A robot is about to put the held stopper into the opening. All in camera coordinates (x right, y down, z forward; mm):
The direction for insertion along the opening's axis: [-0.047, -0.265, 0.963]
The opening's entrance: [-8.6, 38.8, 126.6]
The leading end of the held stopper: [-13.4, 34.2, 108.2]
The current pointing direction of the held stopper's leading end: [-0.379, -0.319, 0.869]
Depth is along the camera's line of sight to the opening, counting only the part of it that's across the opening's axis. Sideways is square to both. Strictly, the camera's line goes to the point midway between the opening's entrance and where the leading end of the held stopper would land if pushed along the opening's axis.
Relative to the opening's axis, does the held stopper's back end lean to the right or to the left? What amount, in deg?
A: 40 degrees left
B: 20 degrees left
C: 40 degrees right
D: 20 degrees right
D
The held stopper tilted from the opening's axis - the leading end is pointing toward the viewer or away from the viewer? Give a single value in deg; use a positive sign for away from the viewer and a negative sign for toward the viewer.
-3
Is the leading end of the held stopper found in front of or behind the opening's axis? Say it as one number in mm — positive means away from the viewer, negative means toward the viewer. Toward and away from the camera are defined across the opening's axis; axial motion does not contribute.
-9
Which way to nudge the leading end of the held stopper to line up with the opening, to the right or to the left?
Right
